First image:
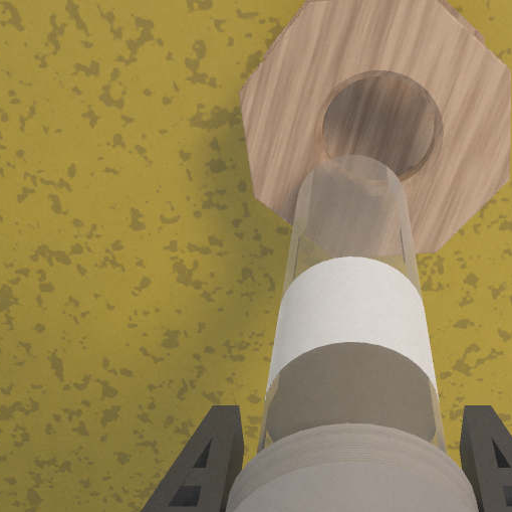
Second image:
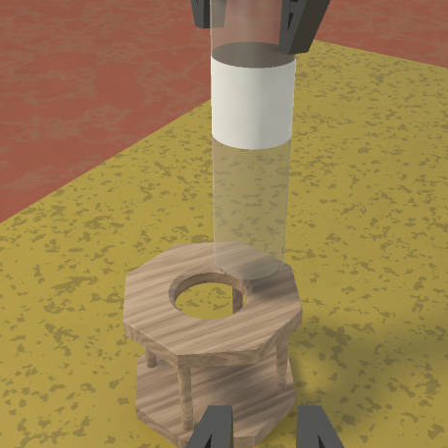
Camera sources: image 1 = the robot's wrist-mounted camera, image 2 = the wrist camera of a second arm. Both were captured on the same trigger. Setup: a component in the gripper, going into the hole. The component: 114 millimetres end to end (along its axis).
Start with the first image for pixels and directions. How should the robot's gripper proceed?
Tilt the component's rear end 2° towards the camera, pivoting on its leading end. Shift the component 0.7 cm right and 1.6 cm towards the camera. Then push it straight in.
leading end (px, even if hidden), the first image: [351, 205]
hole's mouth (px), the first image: [378, 135]
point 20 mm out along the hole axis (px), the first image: [379, 159]
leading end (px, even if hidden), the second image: [249, 260]
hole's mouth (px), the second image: [210, 291]
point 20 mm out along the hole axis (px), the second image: [209, 252]
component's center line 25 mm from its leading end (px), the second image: [250, 207]
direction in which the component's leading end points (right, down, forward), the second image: [-0.03, 0.82, 0.58]
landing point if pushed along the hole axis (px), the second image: [248, 281]
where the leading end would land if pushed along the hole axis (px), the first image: [352, 190]
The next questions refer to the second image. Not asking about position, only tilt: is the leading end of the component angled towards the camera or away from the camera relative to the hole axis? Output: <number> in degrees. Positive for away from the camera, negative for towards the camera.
-2
